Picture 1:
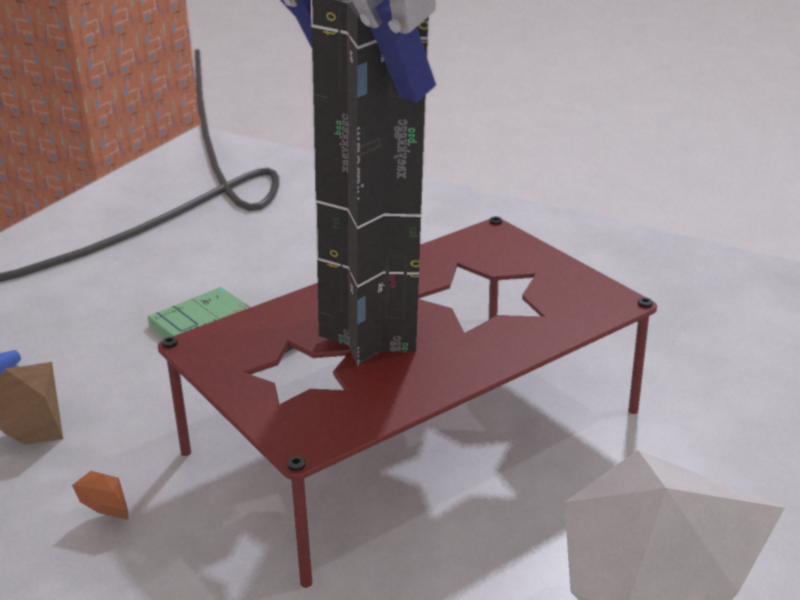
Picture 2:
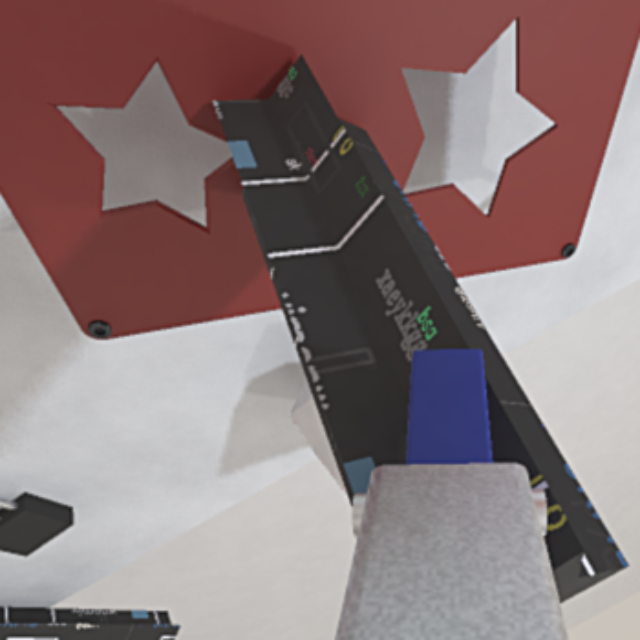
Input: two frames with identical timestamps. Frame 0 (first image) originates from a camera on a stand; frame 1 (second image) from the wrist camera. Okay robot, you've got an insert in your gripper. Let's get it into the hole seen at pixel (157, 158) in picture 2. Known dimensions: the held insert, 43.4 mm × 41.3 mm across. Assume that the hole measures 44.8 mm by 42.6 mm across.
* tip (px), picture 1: x=371, y=334
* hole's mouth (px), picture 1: x=301, y=370
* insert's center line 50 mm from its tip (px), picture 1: x=372, y=236
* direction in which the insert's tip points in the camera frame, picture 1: [-0.02, 0.83, 0.56]
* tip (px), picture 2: x=292, y=141
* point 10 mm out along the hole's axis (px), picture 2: x=161, y=175
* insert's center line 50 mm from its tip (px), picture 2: x=340, y=244
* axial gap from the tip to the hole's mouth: 2 mm
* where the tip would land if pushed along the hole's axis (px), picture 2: x=290, y=139
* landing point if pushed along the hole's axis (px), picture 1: x=371, y=337

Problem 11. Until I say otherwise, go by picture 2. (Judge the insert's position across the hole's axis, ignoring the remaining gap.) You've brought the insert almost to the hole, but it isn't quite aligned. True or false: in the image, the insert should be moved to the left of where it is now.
True

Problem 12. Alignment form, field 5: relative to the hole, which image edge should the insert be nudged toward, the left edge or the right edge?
Left edge

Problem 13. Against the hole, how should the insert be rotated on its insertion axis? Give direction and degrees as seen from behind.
Clockwise 4°

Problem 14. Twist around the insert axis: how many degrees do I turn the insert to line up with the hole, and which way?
4°, clockwise

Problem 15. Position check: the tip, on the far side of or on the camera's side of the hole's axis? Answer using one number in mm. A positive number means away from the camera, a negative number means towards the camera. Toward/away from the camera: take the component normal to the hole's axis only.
3

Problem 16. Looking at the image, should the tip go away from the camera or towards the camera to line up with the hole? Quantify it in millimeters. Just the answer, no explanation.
towards, 3 mm

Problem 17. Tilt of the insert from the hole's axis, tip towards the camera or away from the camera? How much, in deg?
towards, 4 deg

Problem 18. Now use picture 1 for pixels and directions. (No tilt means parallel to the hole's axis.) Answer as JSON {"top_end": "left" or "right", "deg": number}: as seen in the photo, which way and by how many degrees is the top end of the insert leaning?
{"top_end": "right", "deg": 2}

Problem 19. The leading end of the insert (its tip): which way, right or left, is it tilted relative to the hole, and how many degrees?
Left, 2°
